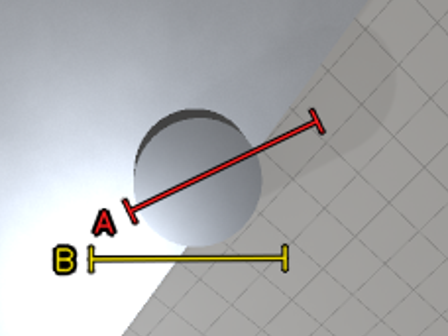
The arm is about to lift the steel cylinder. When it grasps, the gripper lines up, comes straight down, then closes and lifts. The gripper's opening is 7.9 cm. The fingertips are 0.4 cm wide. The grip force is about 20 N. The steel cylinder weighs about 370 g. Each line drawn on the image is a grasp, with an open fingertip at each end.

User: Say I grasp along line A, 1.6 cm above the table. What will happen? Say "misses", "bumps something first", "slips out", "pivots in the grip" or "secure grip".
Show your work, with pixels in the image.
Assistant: Open fingertips: (130, 211) and (316, 121)
Way in: clear.
The fingers overlap it by 0.9 cm from their tips.
Width at the pads: 4.8 cm
Once gripped, the pads press on it head-on.
Weight: about 370 g
Center of mass: (195, 177), 0.0 cm horizontally from the middle of where it's gripped
The pads can hold that.
Answer: secure grip
